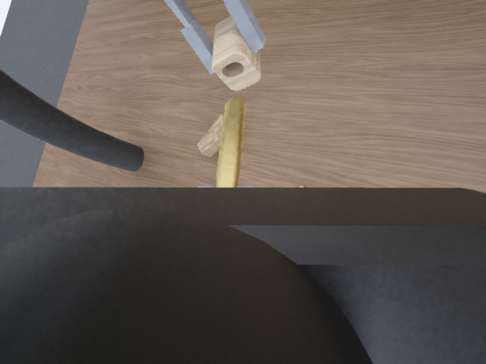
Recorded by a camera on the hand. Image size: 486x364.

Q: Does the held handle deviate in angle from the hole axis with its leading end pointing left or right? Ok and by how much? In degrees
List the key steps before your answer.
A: Leading end at x=235, y=100
50 mm back along its center line: x=227, y=174
If it were straight, that would be at x=233, y=175
The difference has a component of 6.0 px left
At about 1.95 px/mm, that's 6.0 / 1.95 = 3.1 mm
Its rear end leans asin(3.1 / 50) = 4° that way, so its leading end points right
Final answer: 4° right

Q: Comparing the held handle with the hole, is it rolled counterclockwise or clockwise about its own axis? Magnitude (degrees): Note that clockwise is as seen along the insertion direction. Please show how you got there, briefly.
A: Across its leading end, its midline runs from x=229, y=101 to x=241, y=100
Matched to the hole, that would run from x=230, y=102 to x=240, y=98
So it's rolled about 24° clockwise
Final answer: 24° clockwise

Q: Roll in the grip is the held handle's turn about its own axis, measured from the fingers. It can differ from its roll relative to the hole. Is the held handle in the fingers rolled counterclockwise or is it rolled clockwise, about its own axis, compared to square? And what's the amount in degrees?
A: 8° counterclockwise

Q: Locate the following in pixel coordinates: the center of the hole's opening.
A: x=232, y=70

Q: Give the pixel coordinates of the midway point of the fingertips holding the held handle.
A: x=226, y=198

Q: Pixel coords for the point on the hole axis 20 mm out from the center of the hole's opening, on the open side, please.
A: x=232, y=94

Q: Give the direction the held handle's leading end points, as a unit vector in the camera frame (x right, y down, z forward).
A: [0.07, -0.88, 0.47]

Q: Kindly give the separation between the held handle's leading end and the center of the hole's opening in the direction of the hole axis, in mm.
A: 26.4

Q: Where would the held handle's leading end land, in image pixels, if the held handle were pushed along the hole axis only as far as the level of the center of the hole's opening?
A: x=236, y=68
